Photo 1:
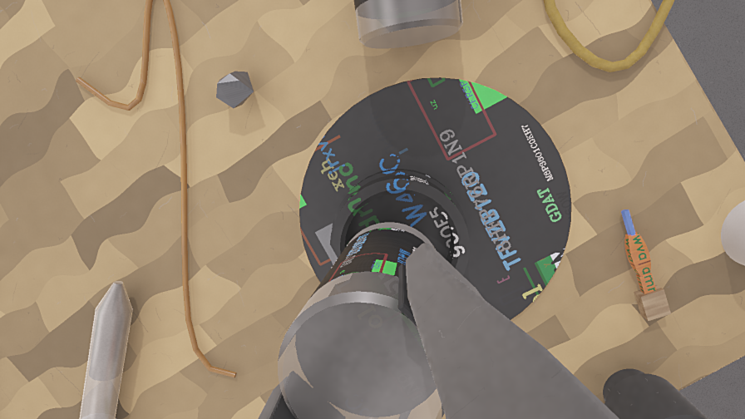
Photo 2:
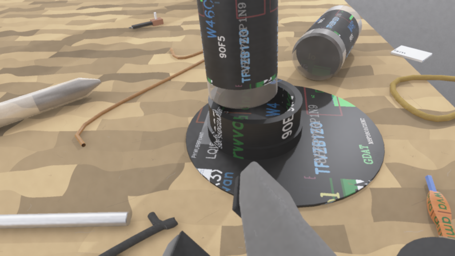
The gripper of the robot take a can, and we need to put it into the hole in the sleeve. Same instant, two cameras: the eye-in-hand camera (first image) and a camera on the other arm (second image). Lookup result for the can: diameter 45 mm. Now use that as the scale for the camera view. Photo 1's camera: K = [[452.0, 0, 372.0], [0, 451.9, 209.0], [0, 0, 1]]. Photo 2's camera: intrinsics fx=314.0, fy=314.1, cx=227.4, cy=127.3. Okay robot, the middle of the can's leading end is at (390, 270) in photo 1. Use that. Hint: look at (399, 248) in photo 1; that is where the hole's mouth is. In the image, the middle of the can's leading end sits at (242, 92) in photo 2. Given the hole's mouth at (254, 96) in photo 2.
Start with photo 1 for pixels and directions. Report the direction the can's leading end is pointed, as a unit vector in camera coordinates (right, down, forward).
[0.12, -0.17, 0.98]
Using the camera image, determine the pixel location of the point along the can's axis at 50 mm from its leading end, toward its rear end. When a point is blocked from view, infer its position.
(379, 314)
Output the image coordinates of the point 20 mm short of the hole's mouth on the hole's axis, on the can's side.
(399, 260)
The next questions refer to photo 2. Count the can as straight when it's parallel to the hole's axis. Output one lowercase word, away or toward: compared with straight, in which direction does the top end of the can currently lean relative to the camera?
away
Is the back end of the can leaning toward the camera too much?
No
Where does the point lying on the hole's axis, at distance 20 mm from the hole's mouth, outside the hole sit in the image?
(255, 70)
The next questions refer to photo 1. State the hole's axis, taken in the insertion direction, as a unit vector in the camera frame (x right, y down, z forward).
[0.06, -0.18, 0.98]
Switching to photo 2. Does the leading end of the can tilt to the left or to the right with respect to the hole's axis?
right
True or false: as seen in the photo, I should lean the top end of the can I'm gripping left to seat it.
False
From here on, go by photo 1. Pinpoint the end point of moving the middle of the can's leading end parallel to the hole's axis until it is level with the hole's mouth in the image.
(390, 266)
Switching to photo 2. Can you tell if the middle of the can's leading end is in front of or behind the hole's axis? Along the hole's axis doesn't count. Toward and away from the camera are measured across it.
in front
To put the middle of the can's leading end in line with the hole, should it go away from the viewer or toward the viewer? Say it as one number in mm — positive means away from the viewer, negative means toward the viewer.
+5.2
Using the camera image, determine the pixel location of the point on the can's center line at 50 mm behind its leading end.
(238, 15)
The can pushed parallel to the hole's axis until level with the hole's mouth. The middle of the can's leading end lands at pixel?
(243, 100)
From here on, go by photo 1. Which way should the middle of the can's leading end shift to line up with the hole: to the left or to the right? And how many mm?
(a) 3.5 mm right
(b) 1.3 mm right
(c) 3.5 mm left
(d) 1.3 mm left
a
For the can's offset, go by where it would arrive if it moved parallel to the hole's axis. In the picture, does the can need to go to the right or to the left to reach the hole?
It needs to go to the right.
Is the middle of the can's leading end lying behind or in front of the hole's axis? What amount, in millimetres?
behind, 8.8 mm
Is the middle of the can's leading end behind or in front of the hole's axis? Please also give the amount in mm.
behind, 8.8 mm
